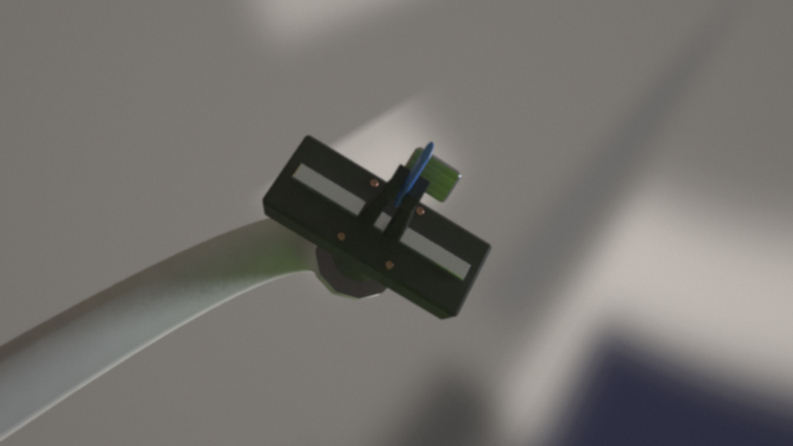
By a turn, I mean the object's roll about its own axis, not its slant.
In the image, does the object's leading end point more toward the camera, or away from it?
Toward
